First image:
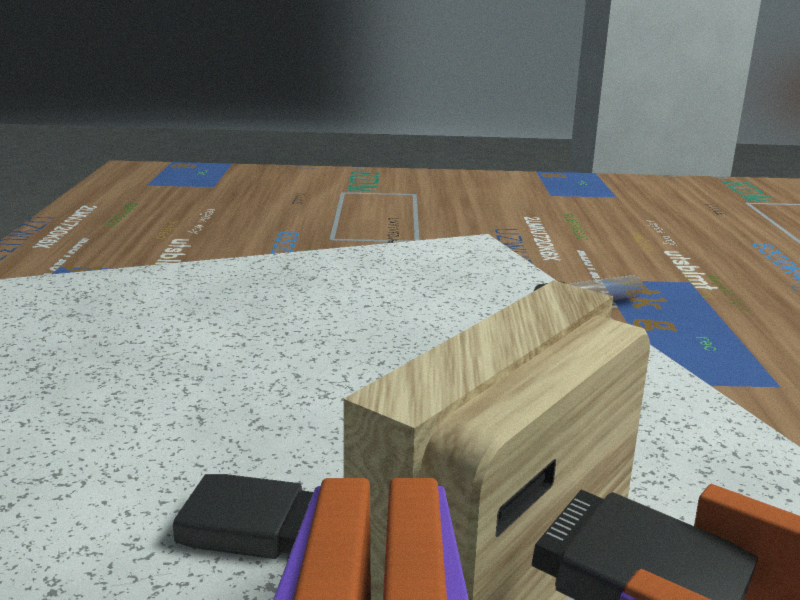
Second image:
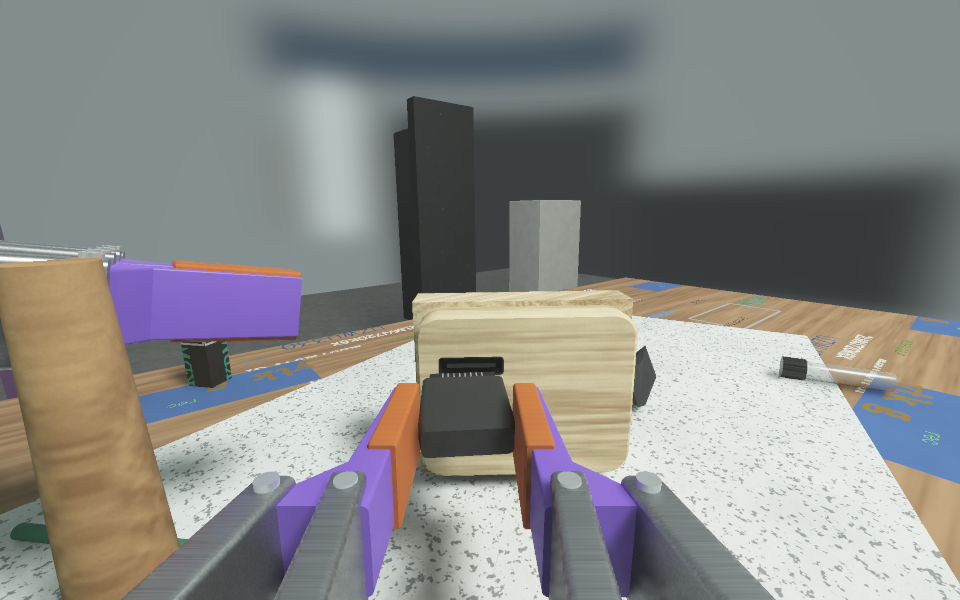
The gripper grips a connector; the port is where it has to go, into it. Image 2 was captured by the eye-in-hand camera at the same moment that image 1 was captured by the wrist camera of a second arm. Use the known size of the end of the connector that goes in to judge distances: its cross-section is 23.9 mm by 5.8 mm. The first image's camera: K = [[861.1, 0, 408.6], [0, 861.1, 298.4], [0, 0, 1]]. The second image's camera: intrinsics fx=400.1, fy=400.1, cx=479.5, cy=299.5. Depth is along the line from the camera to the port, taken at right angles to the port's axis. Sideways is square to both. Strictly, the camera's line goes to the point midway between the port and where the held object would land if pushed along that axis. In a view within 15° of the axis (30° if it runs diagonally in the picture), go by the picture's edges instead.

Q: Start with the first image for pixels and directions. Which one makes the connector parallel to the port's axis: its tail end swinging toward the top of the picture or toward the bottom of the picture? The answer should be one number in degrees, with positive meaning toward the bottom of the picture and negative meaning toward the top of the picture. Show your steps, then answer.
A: Tip at (556,525)
30 mm back along its center line: (697,589)
If it were straight, that would be at (695,586)
The difference has a component of 1.9 px toward the bottom of the picture
At about 5.24 px/mm, that's 1.9 / 5.24 = 0.4 mm
Its tail end leans asin(0.4 / 30) = 1° that way, so its tip points toward the top of the picture
Final answer: -1
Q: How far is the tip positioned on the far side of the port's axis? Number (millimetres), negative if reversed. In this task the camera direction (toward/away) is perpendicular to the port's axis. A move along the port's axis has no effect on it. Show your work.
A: The first image: tip at (556,525), port at (527,496)
The second image: tip at (462,379), port at (471,366)
Let g be the gap along the axis, d the offset away from the first image's camera, and s the offset downward in the first image
s ≈ 3.2 mm
In the first image it looks 8.0 mm out along the axis: 0.93 g + 0.37 d = 8.0
In the second image it looks -3.3 mm across the axis (right is positive): 0.81 d - 0.59 s = -3.3
Solving: g = 9.3 mm, d = -1.7 mm
Final answer: -1.7
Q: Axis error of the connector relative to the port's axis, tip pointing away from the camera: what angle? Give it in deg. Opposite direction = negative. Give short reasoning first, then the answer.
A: Tip at (556,525)
30 mm back along its center line: (697,589)
If it were straight, that would be at (695,586)
The difference has a component of 2.9 px further from the camera
At about 1.01 px/mm, that's 2.9 / 1.01 = 2.9 mm
Its tail end leans asin(2.9 / 30) = 6° that way, so its tip points nearer to the camera
Final answer: -6
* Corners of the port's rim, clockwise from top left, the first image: (498,510), (555,460), (552,483), (496,535)
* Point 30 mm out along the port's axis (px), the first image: (657,552)
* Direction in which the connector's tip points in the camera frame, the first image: [-0.83, -0.29, 0.47]
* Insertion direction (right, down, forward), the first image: [-0.80, -0.25, 0.55]
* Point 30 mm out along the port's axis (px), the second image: (470,401)
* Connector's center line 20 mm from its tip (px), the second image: (464,408)
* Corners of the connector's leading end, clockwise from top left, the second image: (429,373), (494,371), (493,385), (430,387)
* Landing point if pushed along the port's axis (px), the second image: (462,369)
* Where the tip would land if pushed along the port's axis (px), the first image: (519,508)
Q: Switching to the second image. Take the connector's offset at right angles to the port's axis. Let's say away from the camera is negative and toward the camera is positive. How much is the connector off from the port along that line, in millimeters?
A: -1.7 mm
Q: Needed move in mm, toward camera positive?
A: 1.7 mm
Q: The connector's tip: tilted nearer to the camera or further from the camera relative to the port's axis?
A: Nearer
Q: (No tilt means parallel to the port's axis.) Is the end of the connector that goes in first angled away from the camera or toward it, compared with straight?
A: toward
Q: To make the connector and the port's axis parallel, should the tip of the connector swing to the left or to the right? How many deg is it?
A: 4 degrees right
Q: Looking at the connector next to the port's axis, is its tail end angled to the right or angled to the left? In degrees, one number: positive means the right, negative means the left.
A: 4
